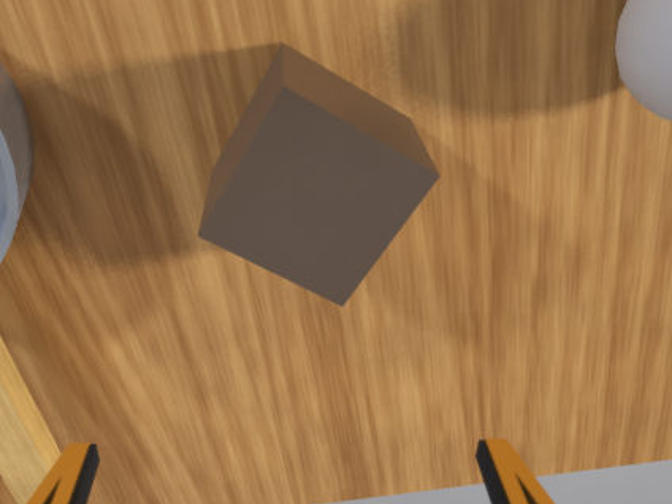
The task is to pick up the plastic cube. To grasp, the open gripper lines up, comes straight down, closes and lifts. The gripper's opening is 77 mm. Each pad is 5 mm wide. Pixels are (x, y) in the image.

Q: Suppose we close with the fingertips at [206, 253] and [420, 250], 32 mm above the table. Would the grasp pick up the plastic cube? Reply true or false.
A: false
